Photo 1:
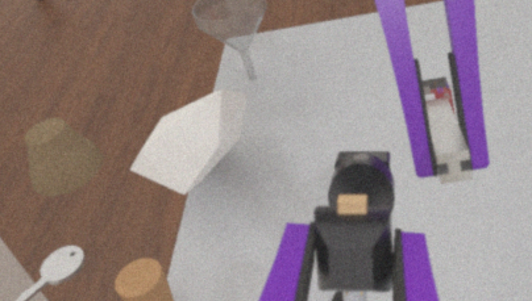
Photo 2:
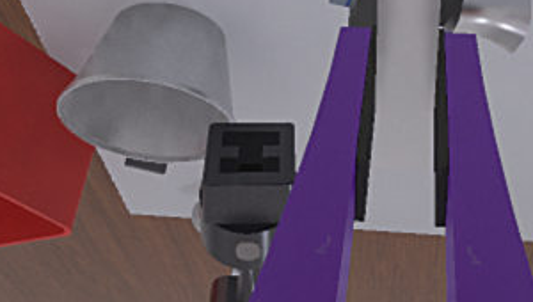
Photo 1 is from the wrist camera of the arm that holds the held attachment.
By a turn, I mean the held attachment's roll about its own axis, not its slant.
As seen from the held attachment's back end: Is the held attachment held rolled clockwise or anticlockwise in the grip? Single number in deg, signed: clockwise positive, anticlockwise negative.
-5
